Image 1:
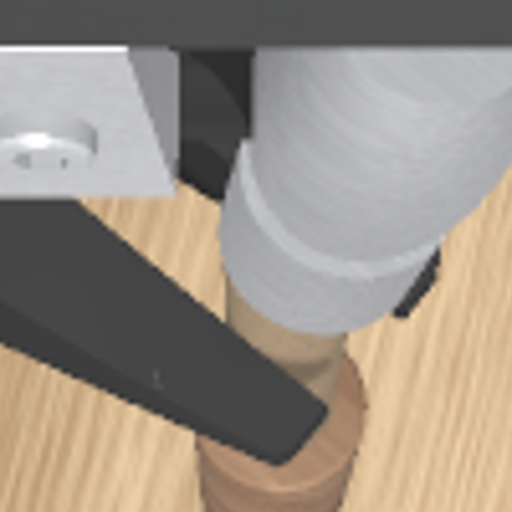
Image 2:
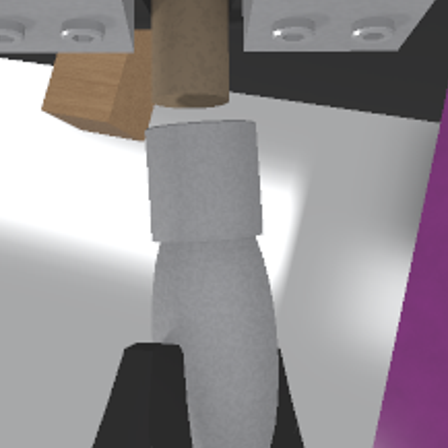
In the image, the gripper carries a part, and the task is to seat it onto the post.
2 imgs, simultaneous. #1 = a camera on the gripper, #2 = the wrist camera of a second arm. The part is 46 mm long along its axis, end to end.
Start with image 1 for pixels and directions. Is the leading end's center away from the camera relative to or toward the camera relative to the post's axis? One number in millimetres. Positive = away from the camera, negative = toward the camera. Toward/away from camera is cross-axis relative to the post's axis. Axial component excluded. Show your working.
Image 1: leading end at [320, 236], post at [293, 251]
Image 2: leading end at [200, 125], post at [190, 101]
Let g be the gap along the axis, d the offset away from image 1's camera, and s the offset to the right in image 1
s ≈ 2.0 mm
In image 1 it looks 1.4 mm out along the axis: 0.3 g + 0.95 d - 0.02 s = 1.4
In image 2 it looks 3.5 mm out along the axis: 0.98 g - 0.1 d + 0.16 s = 3.5
Solving: g = 3.3 mm, d = 0.5 mm
=> 0.5

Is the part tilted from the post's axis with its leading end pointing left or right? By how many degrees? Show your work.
Leading end at [320, 236]
30 mm back along its center line: [388, 97]
If it were straight, that would be at [339, 92]
The difference has a component of 49.5 px right
At about 15.58 px/mm, that's 49.5 / 15.58 = 3.2 mm
Its rear end leans asin(3.2 / 30) = 6° that way, so its leading end points left
=> left, 6°
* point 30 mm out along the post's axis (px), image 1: [306, 114]
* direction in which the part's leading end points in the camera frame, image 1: [-0.21, 0.20, 0.96]
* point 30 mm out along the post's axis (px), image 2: [191, 313]
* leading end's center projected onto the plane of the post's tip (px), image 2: [200, 103]
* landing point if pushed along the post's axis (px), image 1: [319, 249]

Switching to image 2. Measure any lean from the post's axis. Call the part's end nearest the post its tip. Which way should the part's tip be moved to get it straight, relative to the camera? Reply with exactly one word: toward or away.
away
